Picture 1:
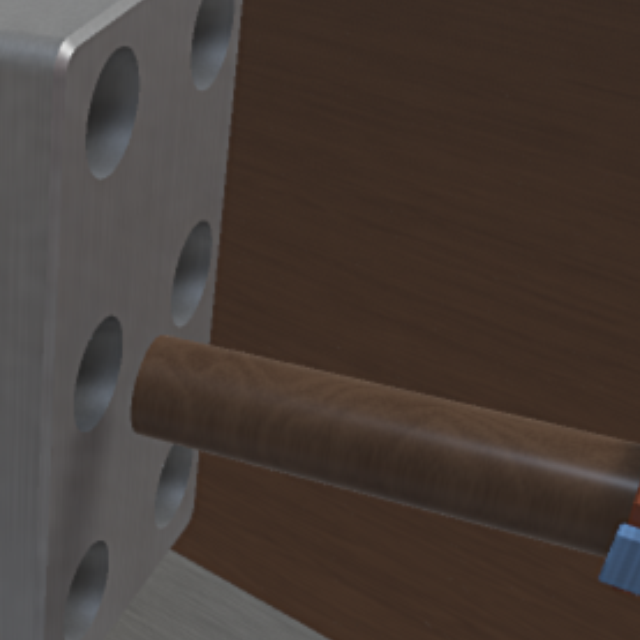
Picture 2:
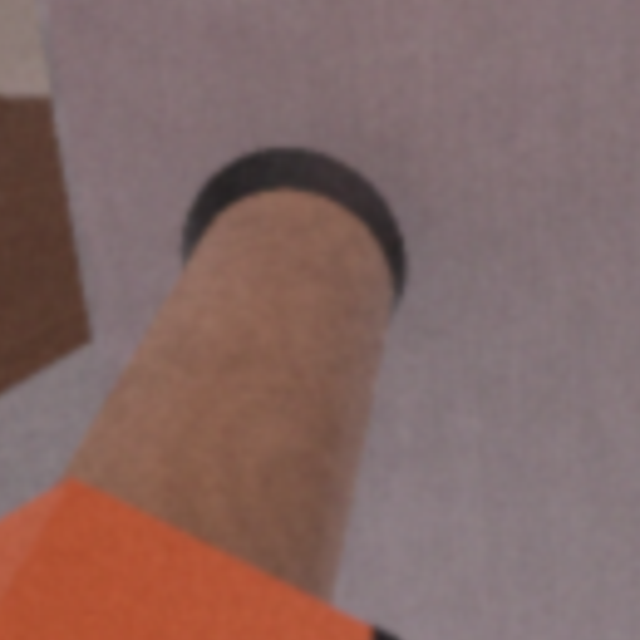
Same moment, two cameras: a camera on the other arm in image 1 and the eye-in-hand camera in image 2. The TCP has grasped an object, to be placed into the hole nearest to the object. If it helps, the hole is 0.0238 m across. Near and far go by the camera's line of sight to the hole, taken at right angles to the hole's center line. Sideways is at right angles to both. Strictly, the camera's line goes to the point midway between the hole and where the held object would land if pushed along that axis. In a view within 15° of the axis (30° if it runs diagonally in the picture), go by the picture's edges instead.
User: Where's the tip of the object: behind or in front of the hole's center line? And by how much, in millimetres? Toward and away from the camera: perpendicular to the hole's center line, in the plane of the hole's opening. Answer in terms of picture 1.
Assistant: 0.9 mm behind
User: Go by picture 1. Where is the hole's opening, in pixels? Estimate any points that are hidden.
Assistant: [98, 374]
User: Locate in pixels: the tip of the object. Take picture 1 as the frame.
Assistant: [151, 384]
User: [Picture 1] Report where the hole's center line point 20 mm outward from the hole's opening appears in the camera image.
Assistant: [196, 398]
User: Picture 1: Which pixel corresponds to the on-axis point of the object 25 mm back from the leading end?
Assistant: [277, 415]
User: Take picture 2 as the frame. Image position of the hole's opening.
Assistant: [293, 263]
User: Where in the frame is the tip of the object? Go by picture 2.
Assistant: [292, 292]
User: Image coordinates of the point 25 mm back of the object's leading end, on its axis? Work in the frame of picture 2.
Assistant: [259, 377]
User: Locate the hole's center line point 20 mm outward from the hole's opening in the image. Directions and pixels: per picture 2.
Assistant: [270, 322]
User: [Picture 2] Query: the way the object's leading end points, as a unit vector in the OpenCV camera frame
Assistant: [-0.02, -0.51, 0.86]
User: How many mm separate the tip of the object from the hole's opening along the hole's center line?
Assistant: 10.5 mm
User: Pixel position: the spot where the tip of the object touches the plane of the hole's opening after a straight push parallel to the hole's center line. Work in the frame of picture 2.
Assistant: [303, 262]
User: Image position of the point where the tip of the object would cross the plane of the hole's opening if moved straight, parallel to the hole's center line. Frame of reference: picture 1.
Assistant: [100, 372]
